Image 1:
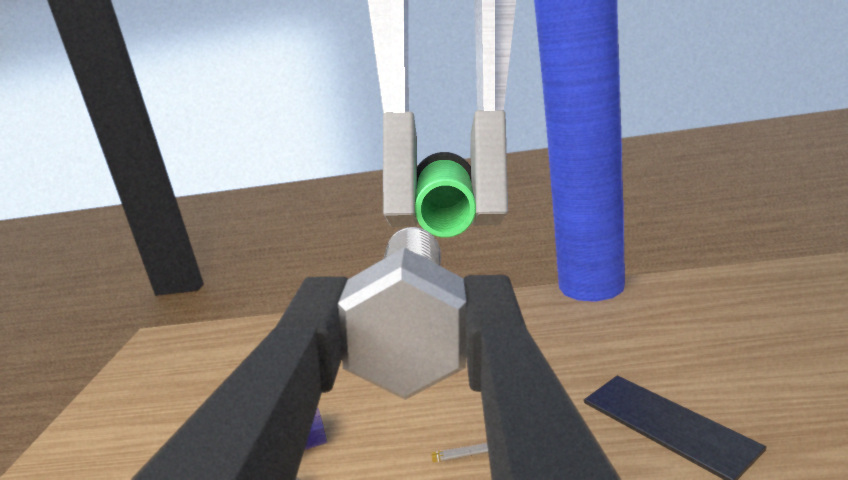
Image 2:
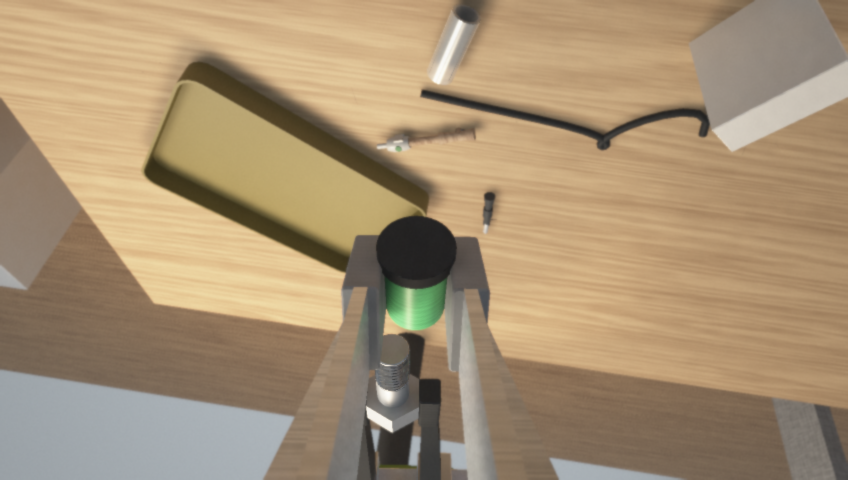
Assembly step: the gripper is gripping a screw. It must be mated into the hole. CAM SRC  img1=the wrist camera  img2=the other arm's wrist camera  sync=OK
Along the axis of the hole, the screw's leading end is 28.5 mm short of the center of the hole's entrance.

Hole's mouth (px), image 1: [445, 209]
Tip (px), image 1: [413, 252]
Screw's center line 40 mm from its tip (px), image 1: [403, 334]
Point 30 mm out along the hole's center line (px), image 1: [448, 251]
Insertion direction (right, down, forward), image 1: [0.02, -0.35, 0.94]
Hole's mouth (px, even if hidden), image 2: [415, 304]
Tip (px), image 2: [391, 348]
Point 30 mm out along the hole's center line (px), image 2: [414, 353]
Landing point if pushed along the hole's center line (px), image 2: [388, 302]
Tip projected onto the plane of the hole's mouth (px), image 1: [416, 212]
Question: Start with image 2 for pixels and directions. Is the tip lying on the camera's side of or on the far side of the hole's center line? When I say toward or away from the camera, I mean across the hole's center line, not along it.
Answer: Far side
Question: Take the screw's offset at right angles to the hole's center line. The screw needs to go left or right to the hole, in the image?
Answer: Right
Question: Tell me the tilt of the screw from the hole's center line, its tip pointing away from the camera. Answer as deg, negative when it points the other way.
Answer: 4
